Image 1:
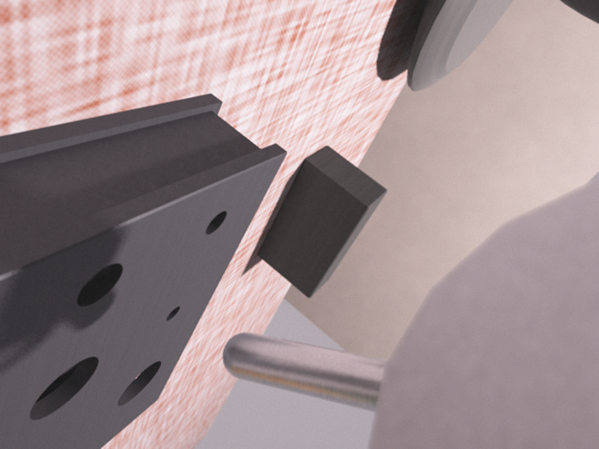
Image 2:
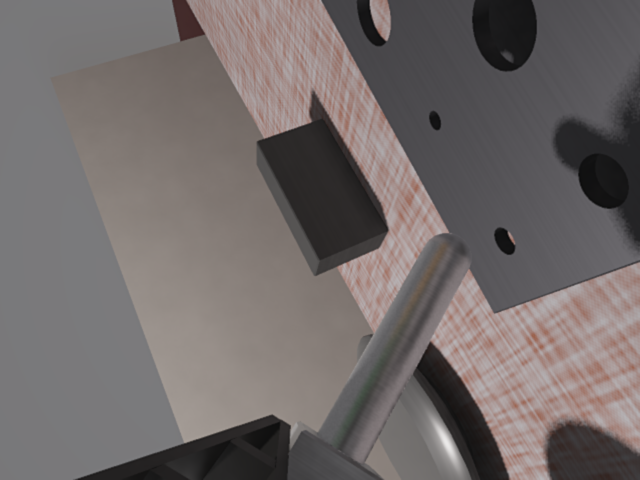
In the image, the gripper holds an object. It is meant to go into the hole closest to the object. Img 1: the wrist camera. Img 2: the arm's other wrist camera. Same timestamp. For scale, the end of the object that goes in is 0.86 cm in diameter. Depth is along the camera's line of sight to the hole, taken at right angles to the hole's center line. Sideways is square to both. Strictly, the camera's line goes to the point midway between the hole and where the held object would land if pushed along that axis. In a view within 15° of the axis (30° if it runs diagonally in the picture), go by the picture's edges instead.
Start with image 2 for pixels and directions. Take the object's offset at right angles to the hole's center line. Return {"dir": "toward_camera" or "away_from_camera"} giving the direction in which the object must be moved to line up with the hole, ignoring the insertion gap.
{"dir": "toward_camera"}
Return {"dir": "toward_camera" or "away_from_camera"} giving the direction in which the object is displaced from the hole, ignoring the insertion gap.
{"dir": "away_from_camera"}
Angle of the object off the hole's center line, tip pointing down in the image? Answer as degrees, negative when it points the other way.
-33
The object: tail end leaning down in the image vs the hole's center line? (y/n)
Yes
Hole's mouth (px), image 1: [100, 284]
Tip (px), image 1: [226, 351]
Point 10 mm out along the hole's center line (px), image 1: [139, 321]
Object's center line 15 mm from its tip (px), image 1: [298, 367]
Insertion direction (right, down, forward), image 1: [-0.76, -0.61, 0.21]
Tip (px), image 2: [457, 237]
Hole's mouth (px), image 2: [602, 181]
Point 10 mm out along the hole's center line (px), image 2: [557, 202]
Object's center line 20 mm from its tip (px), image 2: [403, 334]
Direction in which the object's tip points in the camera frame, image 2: [0.52, -0.81, 0.26]
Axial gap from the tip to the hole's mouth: 24 mm
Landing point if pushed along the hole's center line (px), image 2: [559, 191]
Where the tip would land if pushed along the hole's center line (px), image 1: [138, 271]
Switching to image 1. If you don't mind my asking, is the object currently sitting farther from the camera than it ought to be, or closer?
farther
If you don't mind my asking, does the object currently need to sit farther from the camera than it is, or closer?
closer
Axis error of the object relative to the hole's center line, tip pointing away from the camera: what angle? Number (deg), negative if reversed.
24
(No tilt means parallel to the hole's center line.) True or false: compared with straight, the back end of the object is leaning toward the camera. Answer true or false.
true
